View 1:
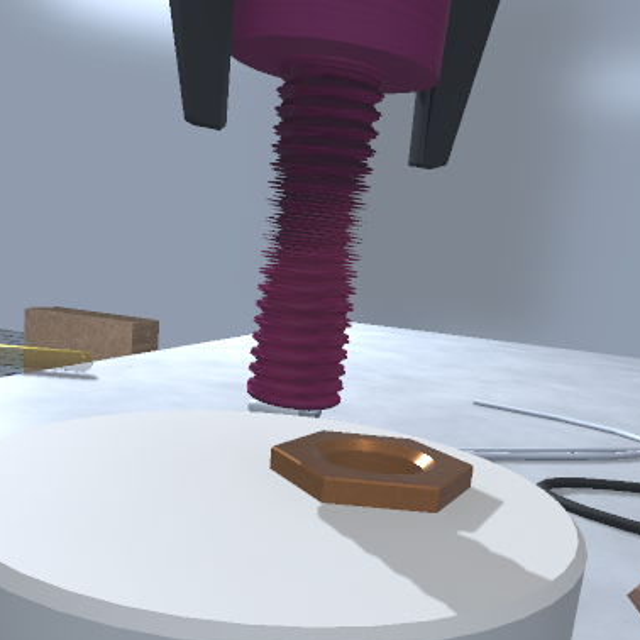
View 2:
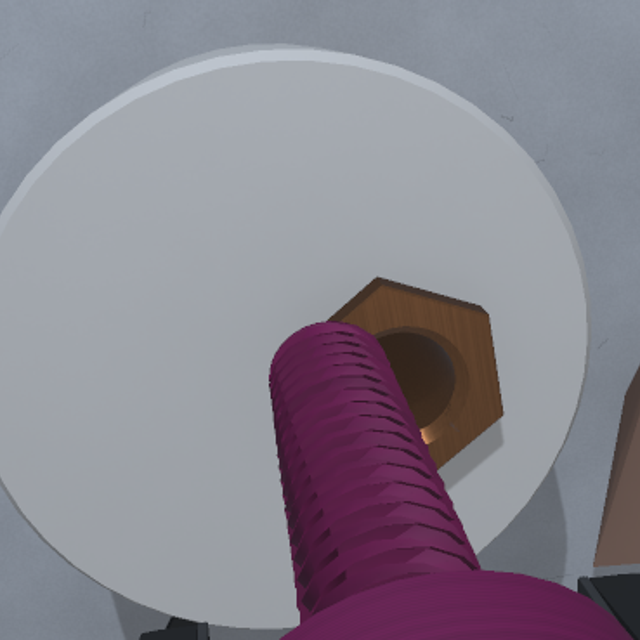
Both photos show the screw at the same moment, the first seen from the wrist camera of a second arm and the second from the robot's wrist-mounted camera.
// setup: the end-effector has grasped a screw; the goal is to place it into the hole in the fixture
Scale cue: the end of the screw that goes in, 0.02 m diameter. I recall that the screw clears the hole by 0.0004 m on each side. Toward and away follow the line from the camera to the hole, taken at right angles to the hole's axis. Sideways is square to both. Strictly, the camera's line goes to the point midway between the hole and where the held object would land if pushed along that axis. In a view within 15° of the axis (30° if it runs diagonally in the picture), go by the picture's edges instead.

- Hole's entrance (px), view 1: (373, 455)
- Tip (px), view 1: (293, 397)
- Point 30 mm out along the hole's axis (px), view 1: (391, 306)
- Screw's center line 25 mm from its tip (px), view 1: (308, 273)
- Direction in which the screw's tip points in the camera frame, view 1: [-0.13, 0.96, 0.26]
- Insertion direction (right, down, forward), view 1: [-0.11, 0.98, 0.19]
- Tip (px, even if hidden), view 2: (327, 372)
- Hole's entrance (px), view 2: (402, 390)
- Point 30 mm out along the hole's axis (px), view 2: (453, 490)
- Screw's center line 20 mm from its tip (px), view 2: (348, 447)
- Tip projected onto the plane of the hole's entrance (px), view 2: (319, 348)
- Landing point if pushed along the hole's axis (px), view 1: (289, 442)

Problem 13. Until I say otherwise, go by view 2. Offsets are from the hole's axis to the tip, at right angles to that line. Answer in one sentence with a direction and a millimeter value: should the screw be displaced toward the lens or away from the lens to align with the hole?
It should be displaced 14.0 mm away from the lens.

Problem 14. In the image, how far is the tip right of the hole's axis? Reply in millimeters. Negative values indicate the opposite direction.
-10.7

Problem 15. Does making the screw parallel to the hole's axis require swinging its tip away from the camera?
Yes

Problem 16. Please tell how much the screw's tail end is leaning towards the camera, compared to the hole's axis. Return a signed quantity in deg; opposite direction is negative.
-4

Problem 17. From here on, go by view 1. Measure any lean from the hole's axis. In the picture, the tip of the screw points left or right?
left

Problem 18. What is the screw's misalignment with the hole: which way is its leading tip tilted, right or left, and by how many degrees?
Left, 2 degrees
